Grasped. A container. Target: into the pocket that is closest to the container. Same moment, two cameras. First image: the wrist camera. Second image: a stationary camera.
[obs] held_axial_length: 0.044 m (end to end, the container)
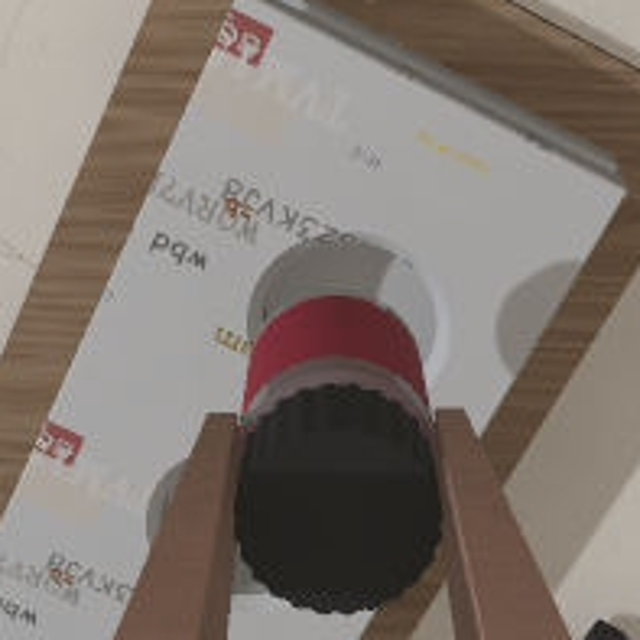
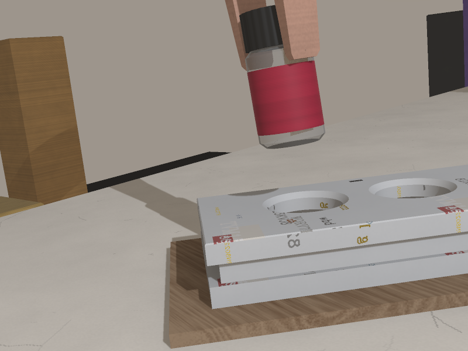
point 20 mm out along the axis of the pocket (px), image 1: [337, 385]
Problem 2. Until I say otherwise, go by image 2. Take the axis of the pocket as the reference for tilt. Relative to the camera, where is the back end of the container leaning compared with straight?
Away from the camera
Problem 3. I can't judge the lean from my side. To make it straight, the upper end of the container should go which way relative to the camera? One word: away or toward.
toward
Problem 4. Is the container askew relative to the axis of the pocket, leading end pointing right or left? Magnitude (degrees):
right, 4.5 deg
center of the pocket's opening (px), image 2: [305, 201]
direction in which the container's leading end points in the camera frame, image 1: [-0.04, -0.37, 0.93]
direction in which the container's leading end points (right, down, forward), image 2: [0.17, 0.97, 0.14]
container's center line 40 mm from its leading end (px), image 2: [273, 22]
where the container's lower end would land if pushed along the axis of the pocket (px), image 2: [298, 203]
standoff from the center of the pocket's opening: 20.7 mm
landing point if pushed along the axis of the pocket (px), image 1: [346, 309]
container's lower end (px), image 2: [293, 143]
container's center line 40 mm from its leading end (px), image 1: [338, 505]
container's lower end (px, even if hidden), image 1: [335, 364]
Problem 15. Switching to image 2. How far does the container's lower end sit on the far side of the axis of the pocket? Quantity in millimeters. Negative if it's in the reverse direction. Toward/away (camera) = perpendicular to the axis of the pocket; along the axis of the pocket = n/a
-2.1
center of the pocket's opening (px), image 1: [348, 329]
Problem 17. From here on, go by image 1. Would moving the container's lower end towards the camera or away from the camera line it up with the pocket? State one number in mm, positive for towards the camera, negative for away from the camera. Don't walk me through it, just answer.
-3.1
